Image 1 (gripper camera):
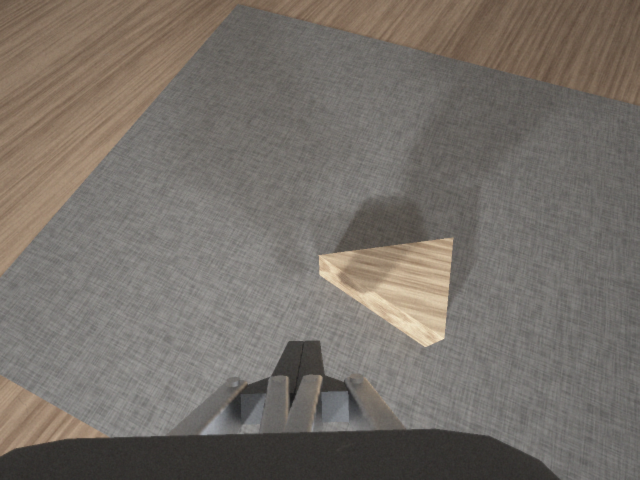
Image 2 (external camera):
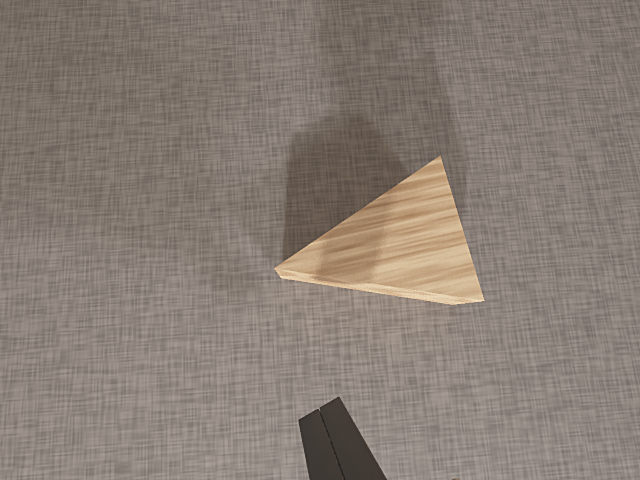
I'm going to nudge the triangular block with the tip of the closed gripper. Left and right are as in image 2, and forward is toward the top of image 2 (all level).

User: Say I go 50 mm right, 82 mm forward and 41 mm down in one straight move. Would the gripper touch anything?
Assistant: Yes
